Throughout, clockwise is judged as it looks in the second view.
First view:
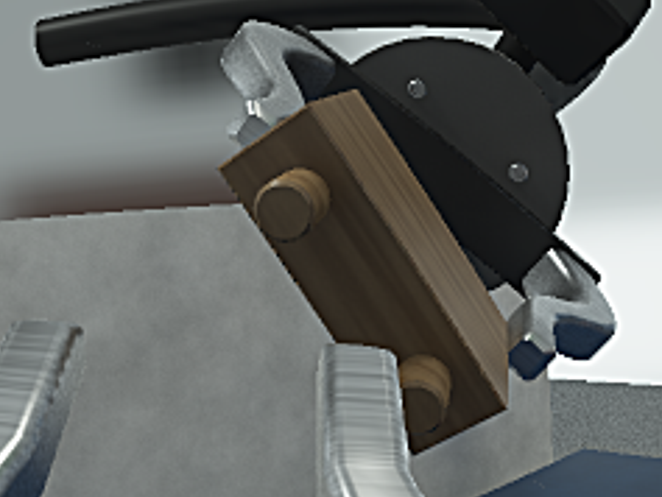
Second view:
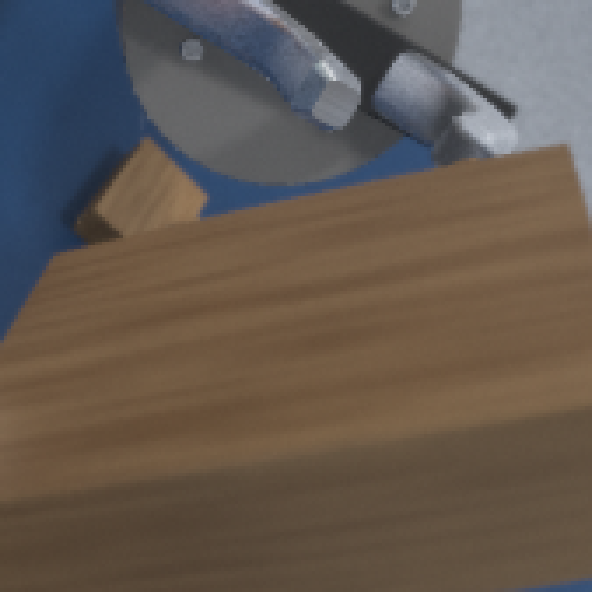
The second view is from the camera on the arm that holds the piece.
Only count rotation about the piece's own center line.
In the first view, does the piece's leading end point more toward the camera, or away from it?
toward

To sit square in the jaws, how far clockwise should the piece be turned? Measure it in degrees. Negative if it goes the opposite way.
18

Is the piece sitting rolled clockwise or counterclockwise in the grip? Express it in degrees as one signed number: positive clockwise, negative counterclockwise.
-18
